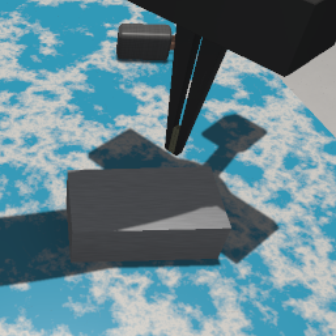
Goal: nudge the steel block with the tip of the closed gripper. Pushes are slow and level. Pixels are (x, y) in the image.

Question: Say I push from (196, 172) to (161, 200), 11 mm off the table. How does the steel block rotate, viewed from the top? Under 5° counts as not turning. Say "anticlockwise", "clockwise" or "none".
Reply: clockwise
